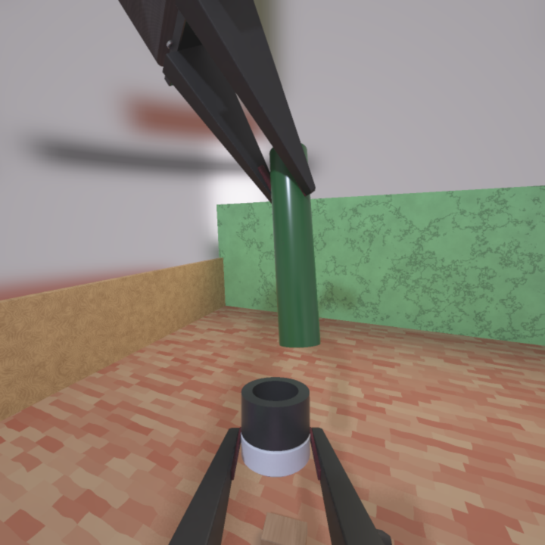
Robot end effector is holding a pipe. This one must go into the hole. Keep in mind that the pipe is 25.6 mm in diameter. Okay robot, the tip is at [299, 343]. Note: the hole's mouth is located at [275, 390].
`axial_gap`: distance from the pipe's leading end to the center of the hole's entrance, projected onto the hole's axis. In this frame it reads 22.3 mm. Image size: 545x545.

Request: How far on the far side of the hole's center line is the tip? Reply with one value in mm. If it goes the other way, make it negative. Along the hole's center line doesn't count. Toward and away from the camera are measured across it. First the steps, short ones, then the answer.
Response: Tip at [299, 343], hole at [275, 390]
Gap along the axis ≈ 22.3 mm
Pushed straight in, it lands at [299, 380]
Its miss has a component of 10.3 px to the far side
Scale that way ≈ 0.7 px/mm
Offset = 10.3 / 0.7 = 14.7 mm
=> 14.7

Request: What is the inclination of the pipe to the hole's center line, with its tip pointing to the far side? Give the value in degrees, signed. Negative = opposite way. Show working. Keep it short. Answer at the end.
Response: If it were straight, the pipe would be seen about 76° from end-on
It's seen about 80° from end-on
Its back end leans 80 - 76 = 4° to the far side, so its tip points to the near side
=> -4
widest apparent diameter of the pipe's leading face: 42 px
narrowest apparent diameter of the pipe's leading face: 8 px
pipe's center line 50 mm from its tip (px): [294, 263]
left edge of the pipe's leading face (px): [279, 344]
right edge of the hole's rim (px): [298, 390]
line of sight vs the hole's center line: 67 degrees
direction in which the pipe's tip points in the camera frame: [0.05, 0.99, -0.11]
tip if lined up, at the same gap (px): [275, 349]
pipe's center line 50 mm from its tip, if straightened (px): [299, 263]
